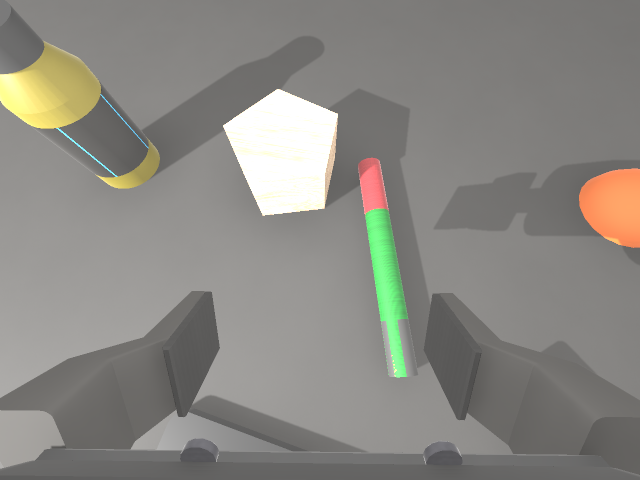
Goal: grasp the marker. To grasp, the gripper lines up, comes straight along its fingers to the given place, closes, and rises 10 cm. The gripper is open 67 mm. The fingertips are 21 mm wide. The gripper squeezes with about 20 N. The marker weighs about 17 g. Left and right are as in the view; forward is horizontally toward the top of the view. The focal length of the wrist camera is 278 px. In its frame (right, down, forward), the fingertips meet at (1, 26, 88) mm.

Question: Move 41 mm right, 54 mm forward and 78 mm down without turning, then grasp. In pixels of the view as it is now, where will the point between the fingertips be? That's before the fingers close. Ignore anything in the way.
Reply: (384, 243)

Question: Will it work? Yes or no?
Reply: Yes

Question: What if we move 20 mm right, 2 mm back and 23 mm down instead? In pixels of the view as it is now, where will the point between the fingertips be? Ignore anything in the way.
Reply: (372, 331)

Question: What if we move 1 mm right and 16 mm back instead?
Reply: (326, 377)

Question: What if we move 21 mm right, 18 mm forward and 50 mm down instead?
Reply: (362, 292)

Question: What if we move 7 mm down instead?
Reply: (321, 323)

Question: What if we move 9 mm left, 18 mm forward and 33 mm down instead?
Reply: (301, 285)

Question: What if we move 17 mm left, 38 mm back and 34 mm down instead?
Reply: (278, 430)

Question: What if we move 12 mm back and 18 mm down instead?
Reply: (321, 360)

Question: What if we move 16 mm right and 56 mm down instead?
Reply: (353, 329)
